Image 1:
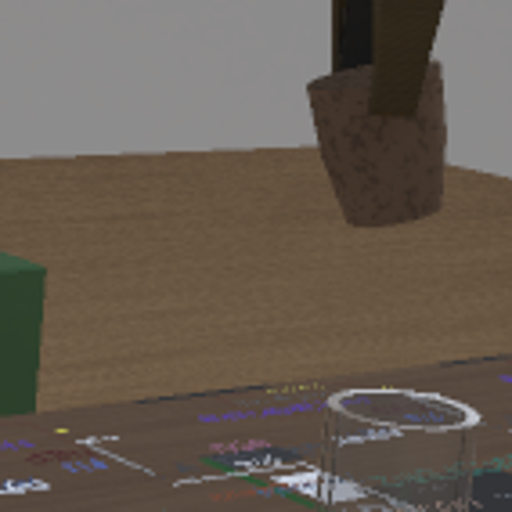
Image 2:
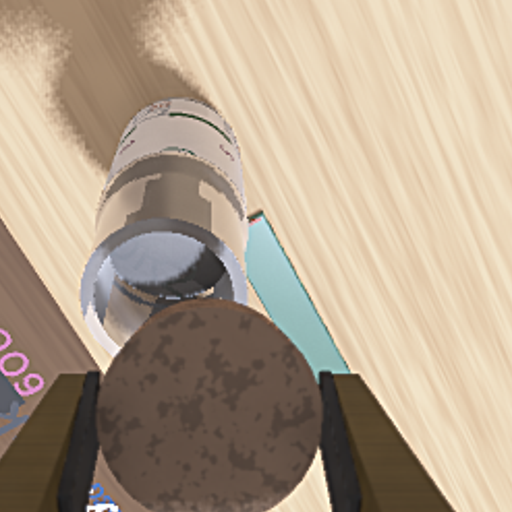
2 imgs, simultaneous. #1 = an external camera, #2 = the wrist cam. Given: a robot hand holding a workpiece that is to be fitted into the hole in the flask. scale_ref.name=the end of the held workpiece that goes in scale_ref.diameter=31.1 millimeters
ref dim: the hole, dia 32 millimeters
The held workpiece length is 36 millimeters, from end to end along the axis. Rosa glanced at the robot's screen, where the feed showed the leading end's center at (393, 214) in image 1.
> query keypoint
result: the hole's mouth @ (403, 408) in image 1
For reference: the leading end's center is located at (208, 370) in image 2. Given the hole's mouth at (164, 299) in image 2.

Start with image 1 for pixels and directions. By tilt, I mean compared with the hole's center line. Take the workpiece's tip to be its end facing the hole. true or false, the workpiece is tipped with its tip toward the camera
false

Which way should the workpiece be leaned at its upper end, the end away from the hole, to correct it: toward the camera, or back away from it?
Back away from it

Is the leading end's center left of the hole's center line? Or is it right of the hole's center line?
left

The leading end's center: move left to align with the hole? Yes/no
no

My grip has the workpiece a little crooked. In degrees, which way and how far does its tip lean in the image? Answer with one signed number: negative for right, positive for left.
-15°

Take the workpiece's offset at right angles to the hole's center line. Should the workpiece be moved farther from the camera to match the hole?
No

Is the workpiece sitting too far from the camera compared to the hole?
Yes
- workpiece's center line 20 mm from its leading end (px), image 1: (382, 136)
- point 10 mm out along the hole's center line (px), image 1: (408, 370)
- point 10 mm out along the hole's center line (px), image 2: (162, 316)
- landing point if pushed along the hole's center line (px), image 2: (208, 275)
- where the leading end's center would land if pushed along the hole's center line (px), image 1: (371, 397)

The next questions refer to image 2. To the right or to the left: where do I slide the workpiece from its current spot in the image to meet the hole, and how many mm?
To the left, 9.7 mm

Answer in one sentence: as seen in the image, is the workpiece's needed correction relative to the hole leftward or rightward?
Its needed correction is leftward.
